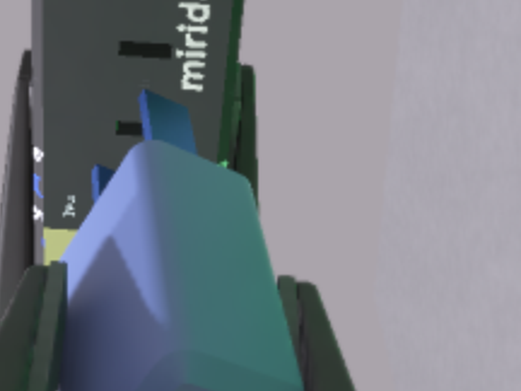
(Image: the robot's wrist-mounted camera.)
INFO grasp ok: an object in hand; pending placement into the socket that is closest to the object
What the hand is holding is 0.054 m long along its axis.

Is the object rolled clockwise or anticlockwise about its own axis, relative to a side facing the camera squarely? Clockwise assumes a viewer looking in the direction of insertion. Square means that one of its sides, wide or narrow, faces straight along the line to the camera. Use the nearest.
clockwise

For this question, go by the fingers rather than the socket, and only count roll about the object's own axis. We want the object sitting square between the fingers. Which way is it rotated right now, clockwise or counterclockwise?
Right now it's rotated clockwise, by 27°.

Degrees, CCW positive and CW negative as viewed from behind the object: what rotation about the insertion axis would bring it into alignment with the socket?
27°

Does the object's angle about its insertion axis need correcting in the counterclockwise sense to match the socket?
Yes.

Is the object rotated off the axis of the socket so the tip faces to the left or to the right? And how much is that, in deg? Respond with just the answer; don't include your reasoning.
7° left

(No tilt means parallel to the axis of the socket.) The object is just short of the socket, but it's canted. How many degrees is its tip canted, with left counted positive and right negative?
+7°
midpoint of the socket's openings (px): [143, 90]
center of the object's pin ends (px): [138, 138]
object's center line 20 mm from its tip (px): [151, 234]
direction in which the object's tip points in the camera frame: [-0.12, -0.60, 0.79]
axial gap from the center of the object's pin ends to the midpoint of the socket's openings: 12.0 mm
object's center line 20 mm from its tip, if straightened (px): [129, 234]
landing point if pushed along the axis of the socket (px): [143, 90]
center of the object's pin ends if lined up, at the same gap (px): [138, 138]
